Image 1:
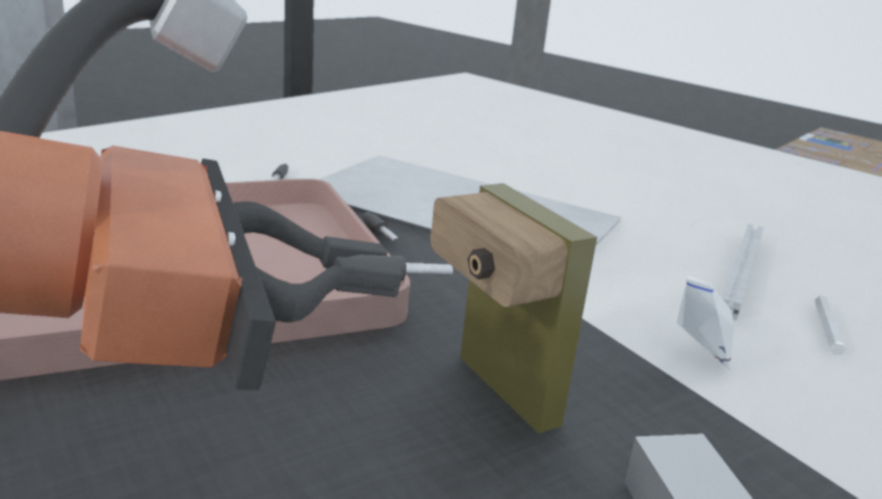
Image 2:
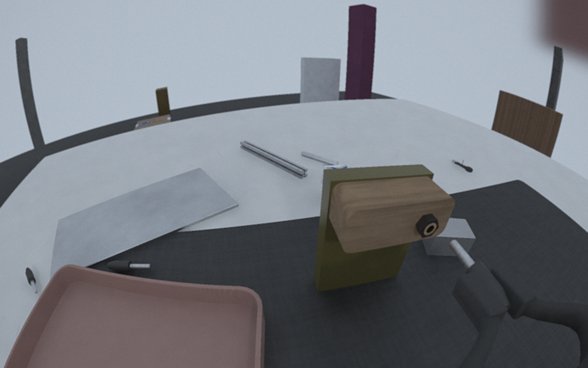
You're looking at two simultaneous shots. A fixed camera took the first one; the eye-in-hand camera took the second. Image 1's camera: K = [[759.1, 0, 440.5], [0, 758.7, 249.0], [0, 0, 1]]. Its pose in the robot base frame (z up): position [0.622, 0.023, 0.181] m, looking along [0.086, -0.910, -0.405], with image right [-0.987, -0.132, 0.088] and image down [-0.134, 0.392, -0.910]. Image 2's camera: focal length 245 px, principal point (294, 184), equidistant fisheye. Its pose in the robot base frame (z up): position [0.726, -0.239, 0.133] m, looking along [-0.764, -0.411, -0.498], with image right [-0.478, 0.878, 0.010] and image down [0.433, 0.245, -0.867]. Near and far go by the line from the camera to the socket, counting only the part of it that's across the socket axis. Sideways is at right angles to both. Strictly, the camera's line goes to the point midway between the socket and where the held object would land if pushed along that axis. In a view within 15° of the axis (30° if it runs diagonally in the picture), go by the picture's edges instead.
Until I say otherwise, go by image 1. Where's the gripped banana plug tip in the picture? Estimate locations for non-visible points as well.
(451, 270)
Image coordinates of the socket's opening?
(475, 264)
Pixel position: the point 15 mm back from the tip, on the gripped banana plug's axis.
(410, 269)
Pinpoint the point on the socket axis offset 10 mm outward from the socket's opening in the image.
(450, 268)
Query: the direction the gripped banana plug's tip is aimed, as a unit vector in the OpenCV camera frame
[0.91, 0.04, 0.41]
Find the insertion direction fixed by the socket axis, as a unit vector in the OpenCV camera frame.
[0.86, -0.13, 0.49]
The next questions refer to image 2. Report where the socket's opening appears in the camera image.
(430, 229)
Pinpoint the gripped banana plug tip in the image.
(452, 242)
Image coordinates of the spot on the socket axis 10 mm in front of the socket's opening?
(442, 243)
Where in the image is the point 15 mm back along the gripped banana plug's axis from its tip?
(470, 265)
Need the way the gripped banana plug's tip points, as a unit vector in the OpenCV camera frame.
[0.00, -0.39, 0.92]
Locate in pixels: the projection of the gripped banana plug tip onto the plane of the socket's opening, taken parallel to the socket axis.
(437, 225)
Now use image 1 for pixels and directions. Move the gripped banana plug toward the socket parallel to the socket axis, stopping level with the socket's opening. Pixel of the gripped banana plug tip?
(481, 265)
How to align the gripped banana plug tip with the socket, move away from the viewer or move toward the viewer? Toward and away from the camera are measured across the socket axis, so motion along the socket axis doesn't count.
away
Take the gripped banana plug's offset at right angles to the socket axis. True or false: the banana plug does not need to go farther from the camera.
False
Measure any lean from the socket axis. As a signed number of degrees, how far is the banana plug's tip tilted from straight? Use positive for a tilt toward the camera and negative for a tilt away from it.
+5°
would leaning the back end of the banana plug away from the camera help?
no
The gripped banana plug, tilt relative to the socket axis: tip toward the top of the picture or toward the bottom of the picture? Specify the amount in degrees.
down, 11°
